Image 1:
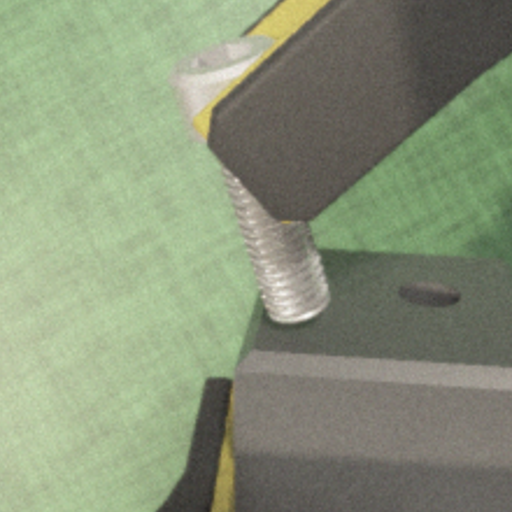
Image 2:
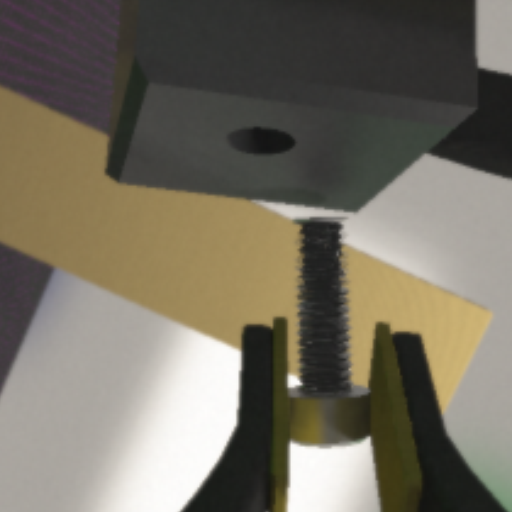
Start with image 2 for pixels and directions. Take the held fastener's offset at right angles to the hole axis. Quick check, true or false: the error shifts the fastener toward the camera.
False
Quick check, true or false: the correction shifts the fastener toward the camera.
True
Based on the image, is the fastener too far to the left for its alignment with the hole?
No
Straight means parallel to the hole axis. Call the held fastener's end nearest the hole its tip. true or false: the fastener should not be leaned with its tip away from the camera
false
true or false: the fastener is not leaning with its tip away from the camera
true
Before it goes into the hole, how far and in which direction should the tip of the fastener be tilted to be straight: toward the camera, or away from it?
18° away from the camera
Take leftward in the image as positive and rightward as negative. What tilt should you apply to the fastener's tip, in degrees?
-4°
